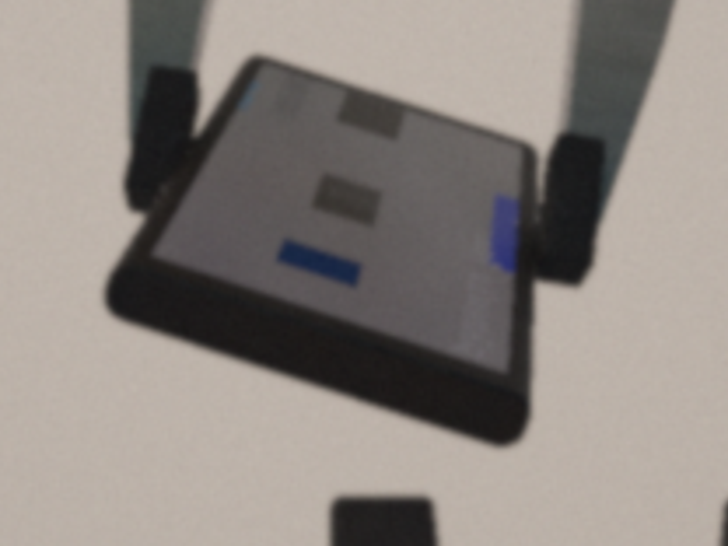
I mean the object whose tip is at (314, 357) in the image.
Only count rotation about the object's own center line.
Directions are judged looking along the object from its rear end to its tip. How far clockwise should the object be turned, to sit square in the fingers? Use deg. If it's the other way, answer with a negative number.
+8

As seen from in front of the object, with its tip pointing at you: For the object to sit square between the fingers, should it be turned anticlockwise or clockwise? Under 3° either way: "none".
anticlockwise

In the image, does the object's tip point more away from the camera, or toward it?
toward

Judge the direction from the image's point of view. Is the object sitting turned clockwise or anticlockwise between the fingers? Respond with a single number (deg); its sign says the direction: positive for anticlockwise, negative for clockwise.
-8
